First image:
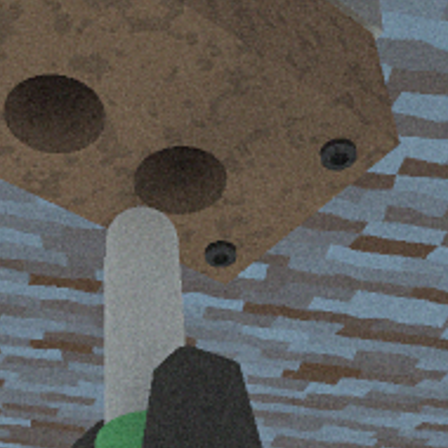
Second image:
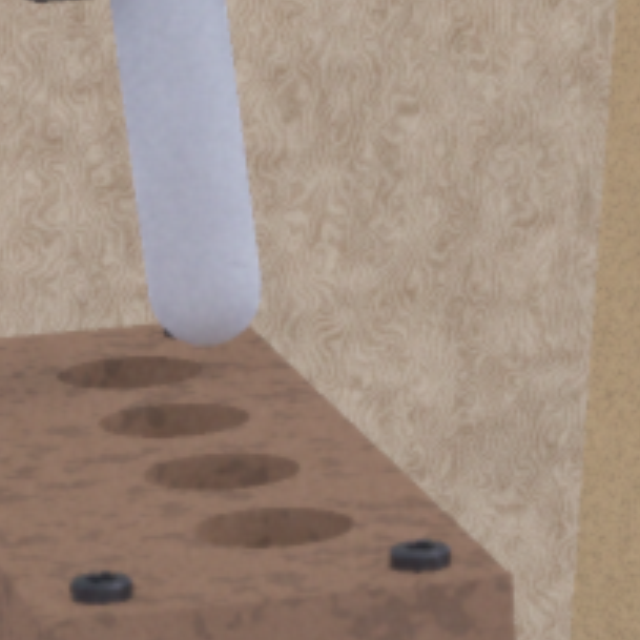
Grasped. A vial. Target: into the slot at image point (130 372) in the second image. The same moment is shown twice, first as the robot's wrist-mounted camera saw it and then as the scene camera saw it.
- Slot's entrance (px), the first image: (180, 181)
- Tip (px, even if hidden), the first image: (141, 218)
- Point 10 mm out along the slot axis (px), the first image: (182, 238)
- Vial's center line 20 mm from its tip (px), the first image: (144, 332)
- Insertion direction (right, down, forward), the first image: [-0.01, -0.80, 0.60]
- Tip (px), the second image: (211, 342)
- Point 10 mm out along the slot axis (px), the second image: (124, 256)
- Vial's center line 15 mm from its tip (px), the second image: (189, 170)
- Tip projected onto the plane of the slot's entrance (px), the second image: (213, 368)
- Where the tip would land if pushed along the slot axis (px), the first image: (141, 206)

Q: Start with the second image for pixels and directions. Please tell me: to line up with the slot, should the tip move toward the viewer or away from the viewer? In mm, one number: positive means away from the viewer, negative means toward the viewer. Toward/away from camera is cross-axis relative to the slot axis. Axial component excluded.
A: +0.2

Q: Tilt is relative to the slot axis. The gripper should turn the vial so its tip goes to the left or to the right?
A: So the tip goes to the left.

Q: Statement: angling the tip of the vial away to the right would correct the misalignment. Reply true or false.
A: false

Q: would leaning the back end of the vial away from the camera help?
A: yes

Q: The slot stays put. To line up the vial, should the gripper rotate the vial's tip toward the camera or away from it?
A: Rotate the tip 2° toward the camera.

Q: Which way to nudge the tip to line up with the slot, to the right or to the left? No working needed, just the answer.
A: Left
